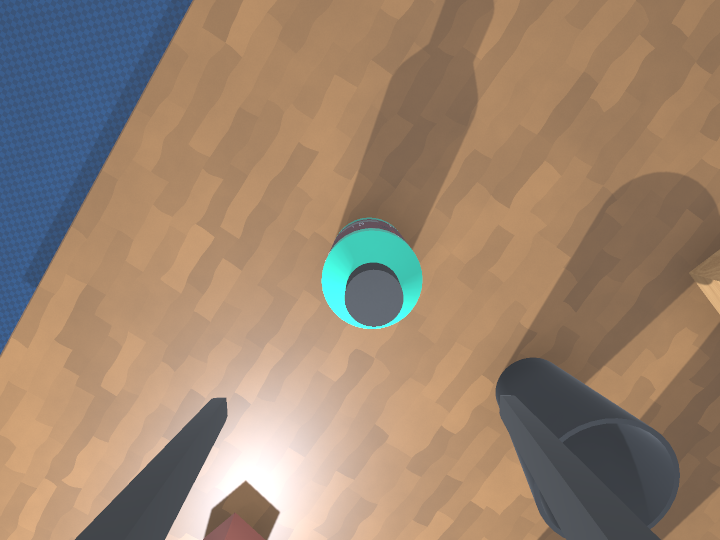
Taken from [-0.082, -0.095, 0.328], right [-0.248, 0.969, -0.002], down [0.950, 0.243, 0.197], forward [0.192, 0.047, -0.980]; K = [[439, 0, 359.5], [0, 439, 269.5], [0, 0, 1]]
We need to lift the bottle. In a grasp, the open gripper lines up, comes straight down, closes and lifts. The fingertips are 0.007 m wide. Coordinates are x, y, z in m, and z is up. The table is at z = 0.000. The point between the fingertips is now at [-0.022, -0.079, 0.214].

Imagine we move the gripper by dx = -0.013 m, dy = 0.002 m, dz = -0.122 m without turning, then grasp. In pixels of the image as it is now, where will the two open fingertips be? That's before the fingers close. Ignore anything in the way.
[301, 275] and [441, 274]

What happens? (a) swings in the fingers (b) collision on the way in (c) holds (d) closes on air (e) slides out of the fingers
c
